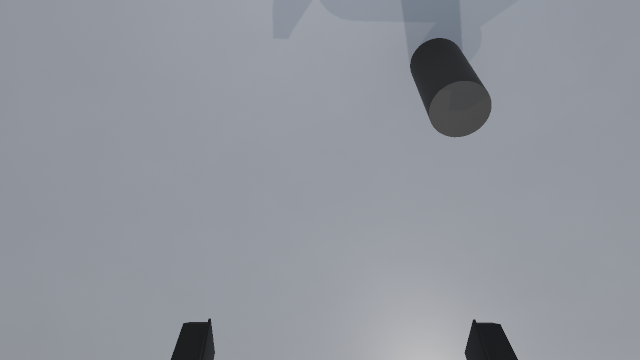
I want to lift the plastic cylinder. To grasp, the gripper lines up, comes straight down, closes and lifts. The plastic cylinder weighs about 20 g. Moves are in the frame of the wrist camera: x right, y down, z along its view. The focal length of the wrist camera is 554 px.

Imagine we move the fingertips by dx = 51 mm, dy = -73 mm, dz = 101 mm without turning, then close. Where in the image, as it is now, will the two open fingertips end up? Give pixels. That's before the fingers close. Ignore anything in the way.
(373, 105) and (522, 107)

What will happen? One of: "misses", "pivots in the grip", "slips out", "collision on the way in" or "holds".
holds

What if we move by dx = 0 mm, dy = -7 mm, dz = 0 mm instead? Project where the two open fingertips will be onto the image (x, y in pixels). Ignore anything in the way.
(213, 308) and (468, 309)

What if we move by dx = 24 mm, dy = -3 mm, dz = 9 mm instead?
(307, 313) and (545, 314)

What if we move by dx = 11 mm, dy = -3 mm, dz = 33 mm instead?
(267, 296) and (475, 297)

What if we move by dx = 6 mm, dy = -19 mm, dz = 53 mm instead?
(259, 239) and (446, 240)

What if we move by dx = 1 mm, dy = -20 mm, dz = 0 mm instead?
(215, 258) and (471, 259)
